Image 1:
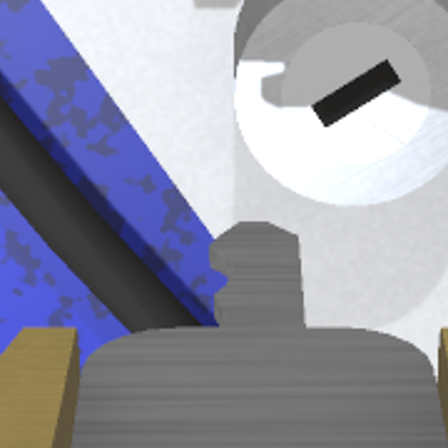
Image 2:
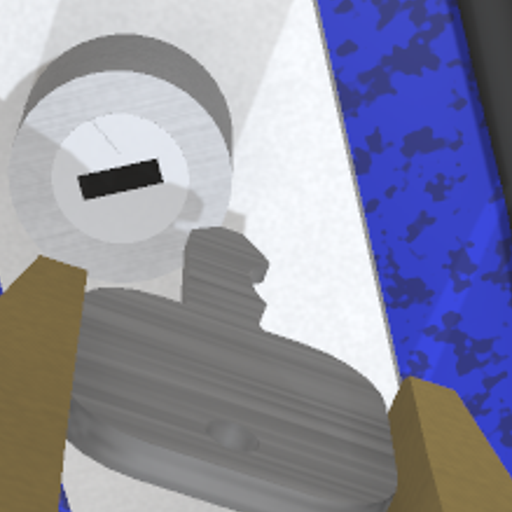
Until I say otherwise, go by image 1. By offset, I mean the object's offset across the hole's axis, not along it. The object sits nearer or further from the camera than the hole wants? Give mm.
Further, 3.9 mm.

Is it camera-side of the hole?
No.

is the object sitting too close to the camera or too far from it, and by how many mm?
too far from the camera, 3.9 mm

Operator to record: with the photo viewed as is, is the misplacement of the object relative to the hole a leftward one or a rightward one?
Leftward

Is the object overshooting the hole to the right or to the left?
left

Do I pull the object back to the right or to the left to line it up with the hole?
right

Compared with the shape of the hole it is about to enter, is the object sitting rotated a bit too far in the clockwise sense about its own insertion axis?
Yes
